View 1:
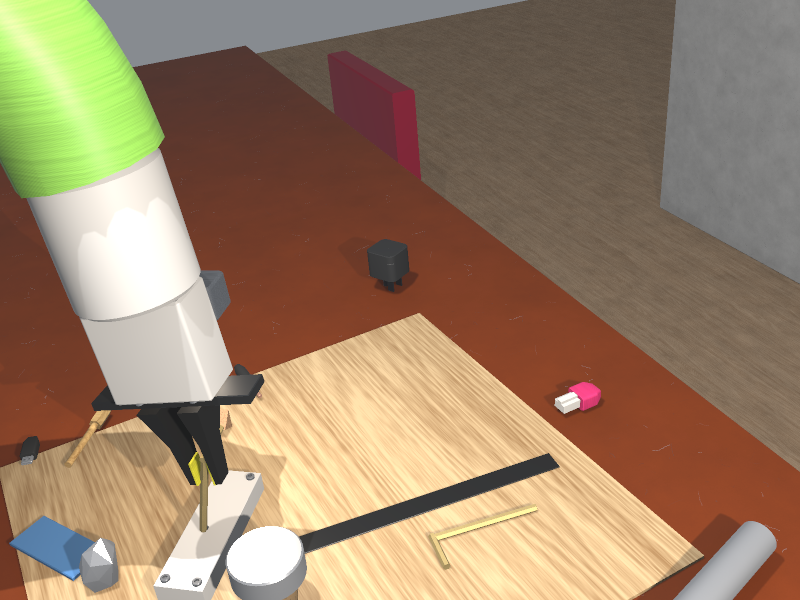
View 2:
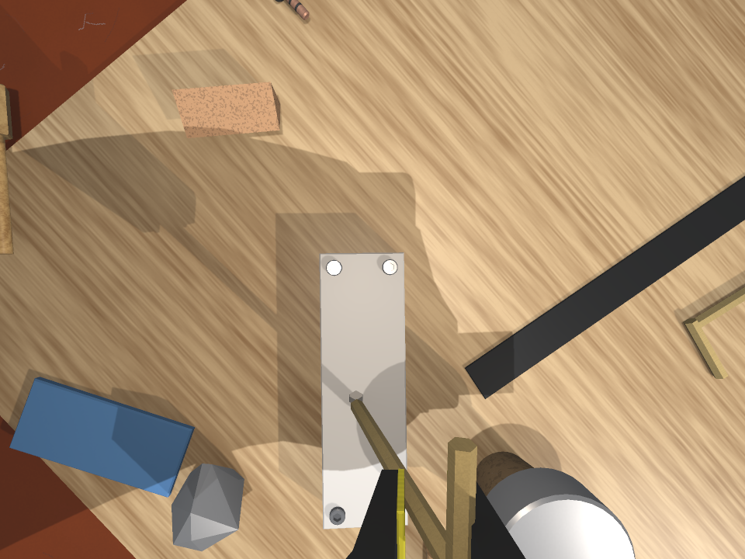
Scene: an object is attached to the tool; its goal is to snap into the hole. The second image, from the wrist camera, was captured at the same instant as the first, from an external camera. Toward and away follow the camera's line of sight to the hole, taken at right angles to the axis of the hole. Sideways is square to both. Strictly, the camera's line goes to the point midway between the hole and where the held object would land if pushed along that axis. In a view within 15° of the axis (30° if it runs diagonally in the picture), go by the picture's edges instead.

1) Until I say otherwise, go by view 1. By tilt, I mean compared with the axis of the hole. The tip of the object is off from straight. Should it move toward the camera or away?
toward
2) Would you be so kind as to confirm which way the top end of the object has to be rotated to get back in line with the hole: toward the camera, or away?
Away
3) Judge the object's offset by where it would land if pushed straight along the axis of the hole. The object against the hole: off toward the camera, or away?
toward the camera
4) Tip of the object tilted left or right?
Left
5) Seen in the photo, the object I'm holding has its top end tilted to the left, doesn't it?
No
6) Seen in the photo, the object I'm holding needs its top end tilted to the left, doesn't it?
Yes
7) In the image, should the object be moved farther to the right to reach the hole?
Yes
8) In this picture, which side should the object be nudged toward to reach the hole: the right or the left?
It should be nudged toward the right.
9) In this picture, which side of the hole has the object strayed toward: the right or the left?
It has strayed toward the left.
